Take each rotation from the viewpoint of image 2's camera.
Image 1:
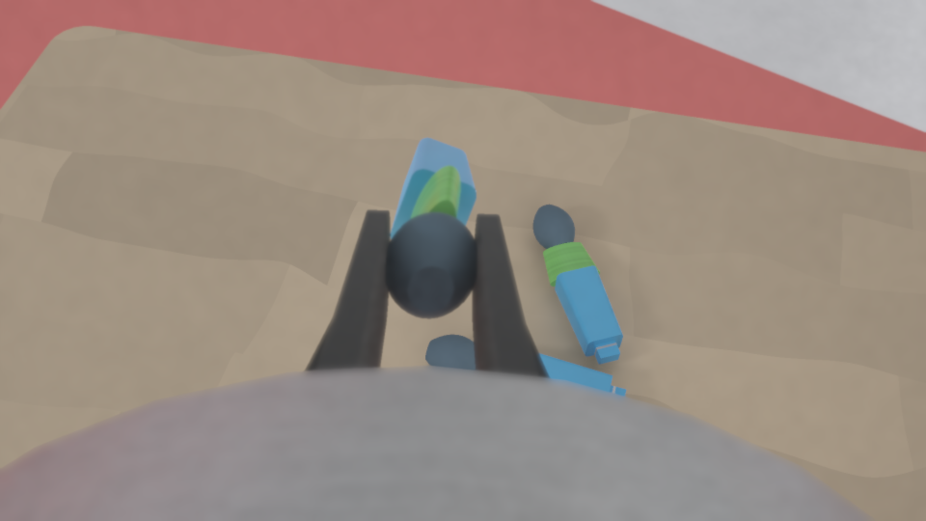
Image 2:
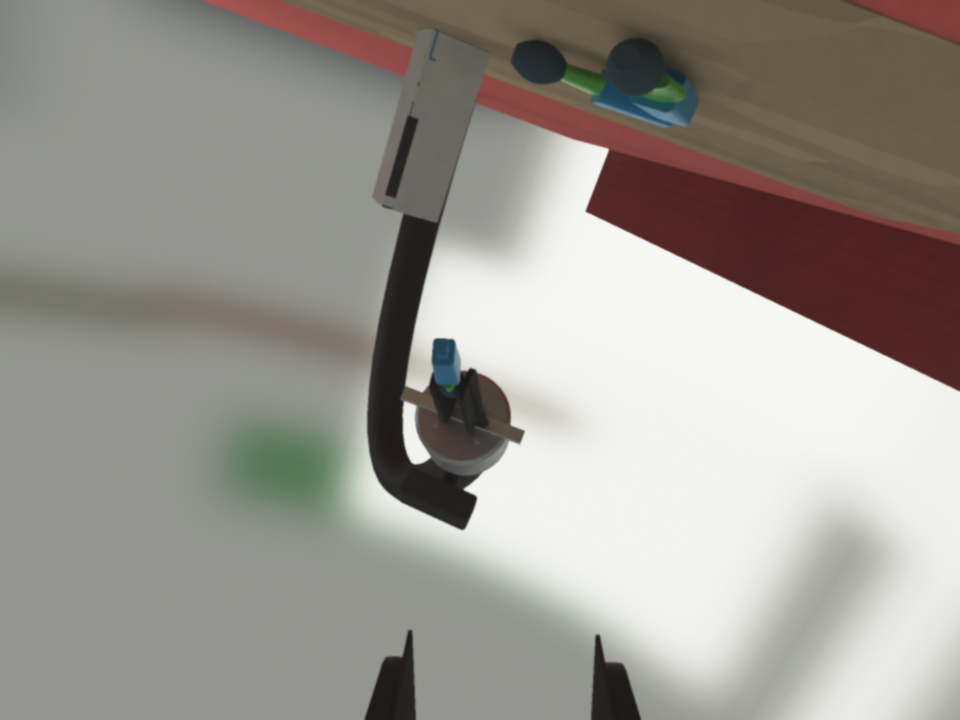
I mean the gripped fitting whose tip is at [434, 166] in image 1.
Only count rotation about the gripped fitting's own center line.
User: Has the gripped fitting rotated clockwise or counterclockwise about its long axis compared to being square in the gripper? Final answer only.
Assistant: counterclockwise
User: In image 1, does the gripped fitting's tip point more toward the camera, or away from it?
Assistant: away
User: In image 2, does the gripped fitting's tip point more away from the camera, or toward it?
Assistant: toward
